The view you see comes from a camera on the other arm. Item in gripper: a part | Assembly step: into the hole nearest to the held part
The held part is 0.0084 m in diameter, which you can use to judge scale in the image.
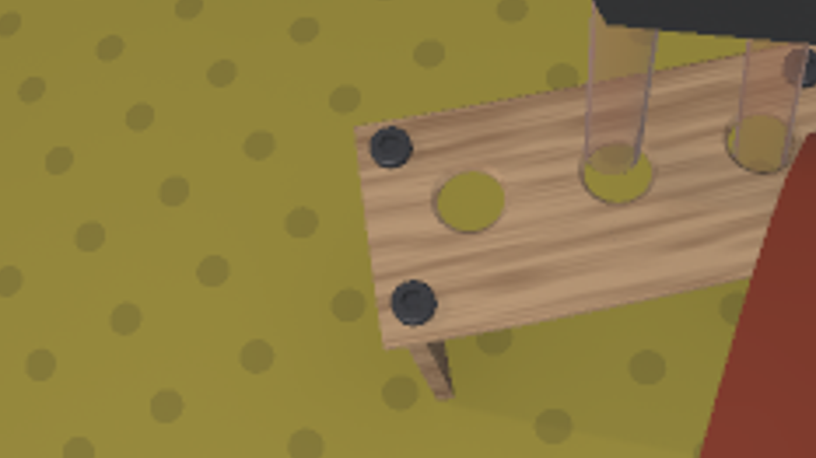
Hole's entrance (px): (617, 169)
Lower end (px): (612, 152)
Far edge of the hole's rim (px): (616, 139)
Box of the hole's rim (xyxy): [583, 139, 651, 199]
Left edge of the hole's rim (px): (583, 170)
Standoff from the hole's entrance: 4 mm
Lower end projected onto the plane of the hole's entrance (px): (612, 163)
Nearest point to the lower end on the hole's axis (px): (617, 157)

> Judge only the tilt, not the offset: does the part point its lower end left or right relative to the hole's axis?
Left

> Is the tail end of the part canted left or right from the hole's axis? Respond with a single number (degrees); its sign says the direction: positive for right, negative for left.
+4

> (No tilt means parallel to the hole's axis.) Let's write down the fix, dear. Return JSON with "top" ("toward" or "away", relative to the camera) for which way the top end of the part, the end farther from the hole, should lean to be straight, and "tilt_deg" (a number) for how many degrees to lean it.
{"top": "away", "tilt_deg": 3}
